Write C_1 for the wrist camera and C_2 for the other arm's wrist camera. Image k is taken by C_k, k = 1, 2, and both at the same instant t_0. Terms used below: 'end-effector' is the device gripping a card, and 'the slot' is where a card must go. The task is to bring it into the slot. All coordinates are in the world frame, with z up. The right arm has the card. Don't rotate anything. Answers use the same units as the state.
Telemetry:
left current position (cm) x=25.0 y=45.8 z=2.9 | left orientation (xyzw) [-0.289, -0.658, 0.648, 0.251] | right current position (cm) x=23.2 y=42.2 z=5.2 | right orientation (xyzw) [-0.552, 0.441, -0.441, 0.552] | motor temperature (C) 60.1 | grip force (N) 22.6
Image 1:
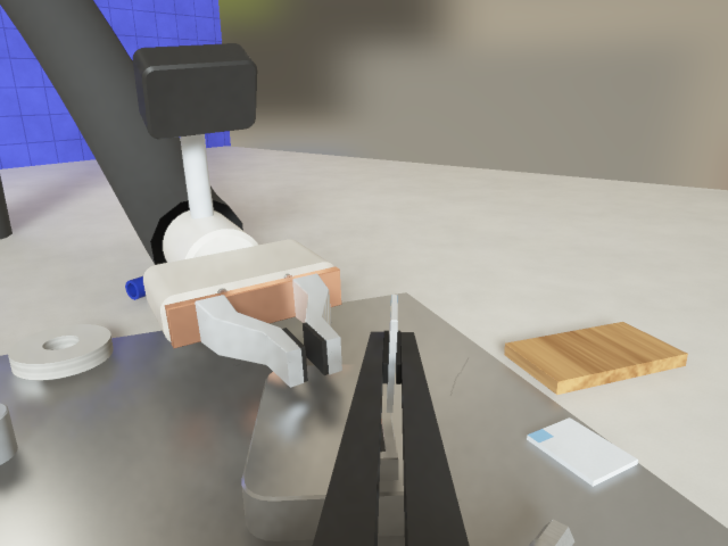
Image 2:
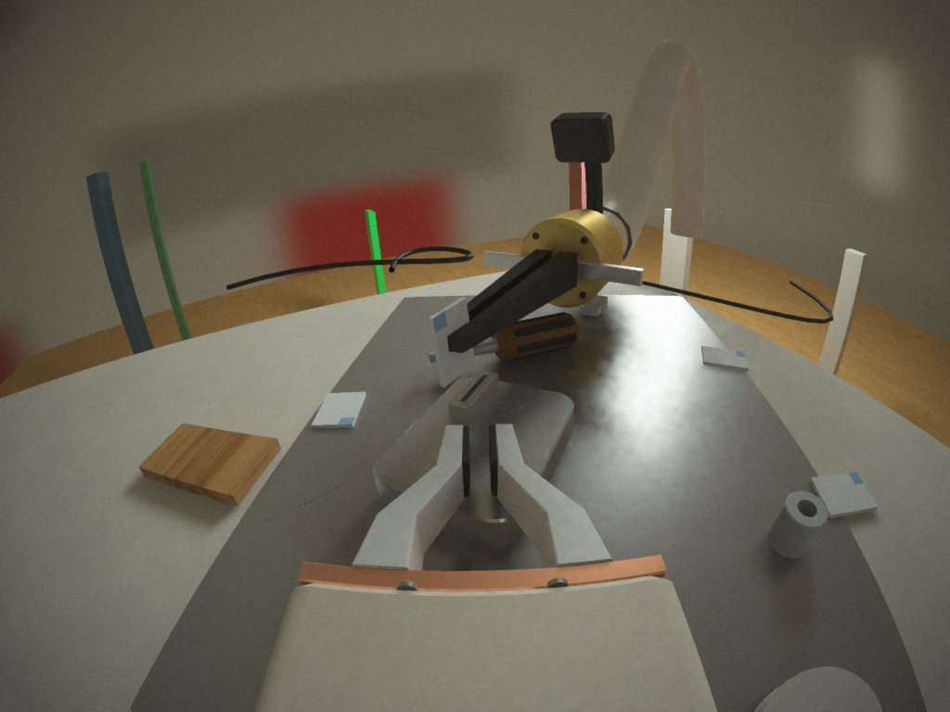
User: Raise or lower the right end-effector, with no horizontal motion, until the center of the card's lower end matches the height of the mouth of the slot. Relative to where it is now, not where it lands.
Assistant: x=0.0 y=0.0 z=-1.0
